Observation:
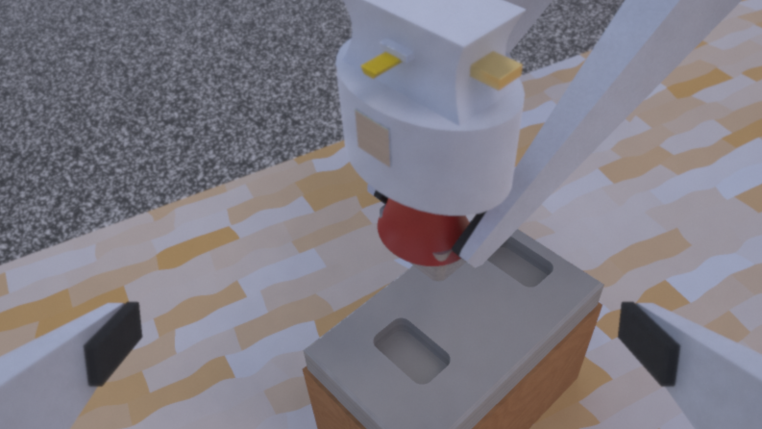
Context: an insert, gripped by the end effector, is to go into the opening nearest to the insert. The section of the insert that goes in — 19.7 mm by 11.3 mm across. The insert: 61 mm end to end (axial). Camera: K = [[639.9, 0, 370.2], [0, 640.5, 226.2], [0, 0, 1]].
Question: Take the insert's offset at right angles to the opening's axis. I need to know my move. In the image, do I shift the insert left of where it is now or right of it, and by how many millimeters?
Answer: Left of it, 3.6 mm
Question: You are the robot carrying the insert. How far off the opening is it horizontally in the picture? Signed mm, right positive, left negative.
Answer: +3.6 mm
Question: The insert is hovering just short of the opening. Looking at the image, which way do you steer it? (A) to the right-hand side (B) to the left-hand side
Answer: B
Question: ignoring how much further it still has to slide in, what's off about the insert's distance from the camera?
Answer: it's too close
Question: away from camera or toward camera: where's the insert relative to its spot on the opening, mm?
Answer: toward camera, 3.8 mm
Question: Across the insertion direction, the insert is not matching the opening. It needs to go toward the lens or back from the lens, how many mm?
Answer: Back from the lens, 3.8 mm.
